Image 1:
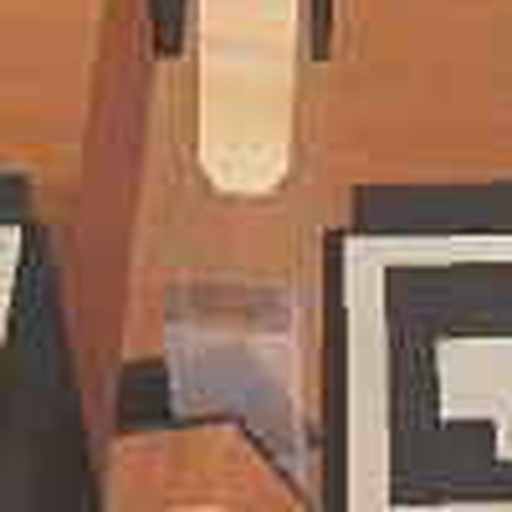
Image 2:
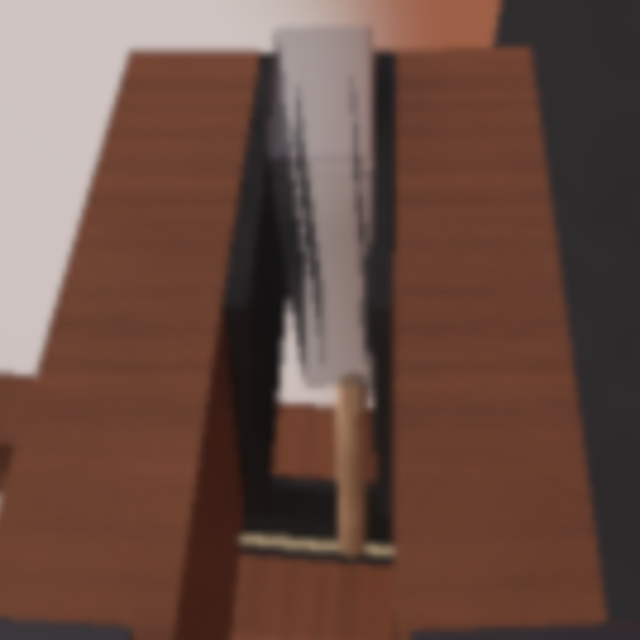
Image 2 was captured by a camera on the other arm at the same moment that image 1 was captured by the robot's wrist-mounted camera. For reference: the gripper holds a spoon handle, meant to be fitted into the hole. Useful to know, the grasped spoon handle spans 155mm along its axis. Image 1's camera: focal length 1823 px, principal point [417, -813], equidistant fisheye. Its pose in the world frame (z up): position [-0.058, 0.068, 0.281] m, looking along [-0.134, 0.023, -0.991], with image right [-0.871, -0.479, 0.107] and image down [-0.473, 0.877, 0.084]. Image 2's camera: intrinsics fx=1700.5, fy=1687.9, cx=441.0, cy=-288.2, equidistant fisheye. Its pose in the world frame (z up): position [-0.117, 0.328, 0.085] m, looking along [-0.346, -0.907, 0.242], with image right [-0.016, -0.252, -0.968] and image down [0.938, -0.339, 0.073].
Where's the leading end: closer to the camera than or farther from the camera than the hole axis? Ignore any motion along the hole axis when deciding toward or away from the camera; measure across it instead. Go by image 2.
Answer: Farther
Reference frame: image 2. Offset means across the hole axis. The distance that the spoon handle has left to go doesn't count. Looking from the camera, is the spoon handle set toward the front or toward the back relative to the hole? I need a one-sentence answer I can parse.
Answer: It is set toward the back.
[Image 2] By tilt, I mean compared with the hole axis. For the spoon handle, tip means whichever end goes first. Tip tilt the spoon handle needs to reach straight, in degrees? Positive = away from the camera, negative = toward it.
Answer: +3°
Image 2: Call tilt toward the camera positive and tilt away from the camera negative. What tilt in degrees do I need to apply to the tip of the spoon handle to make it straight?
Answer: -3°
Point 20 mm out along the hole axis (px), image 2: [354, 415]
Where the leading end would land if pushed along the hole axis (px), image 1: [250, 304]
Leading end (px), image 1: [243, 186]
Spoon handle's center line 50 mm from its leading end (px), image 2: [352, 535]
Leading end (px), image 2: [351, 393]
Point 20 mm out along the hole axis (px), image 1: [221, 172]
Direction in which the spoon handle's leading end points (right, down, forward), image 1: [-0.07, 0.94, 0.34]
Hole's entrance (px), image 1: [230, 300]
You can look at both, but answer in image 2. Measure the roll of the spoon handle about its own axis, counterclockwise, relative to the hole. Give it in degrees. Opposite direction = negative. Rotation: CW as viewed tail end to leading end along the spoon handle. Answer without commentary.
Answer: 0
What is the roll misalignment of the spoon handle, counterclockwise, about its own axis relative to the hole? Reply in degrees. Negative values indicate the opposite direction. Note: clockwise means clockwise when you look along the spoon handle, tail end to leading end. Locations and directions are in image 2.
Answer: 0
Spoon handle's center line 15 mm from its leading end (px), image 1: [245, 82]
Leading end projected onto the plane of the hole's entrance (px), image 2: [342, 309]
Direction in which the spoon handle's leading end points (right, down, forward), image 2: [0.04, -0.71, -0.70]
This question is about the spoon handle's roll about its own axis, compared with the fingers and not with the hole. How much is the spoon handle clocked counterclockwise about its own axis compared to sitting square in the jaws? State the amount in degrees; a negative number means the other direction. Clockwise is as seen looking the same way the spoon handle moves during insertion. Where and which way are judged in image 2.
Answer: -5
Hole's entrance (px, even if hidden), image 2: [345, 327]
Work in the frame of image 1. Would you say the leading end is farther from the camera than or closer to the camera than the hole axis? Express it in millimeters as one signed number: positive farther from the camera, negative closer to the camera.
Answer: -0.6
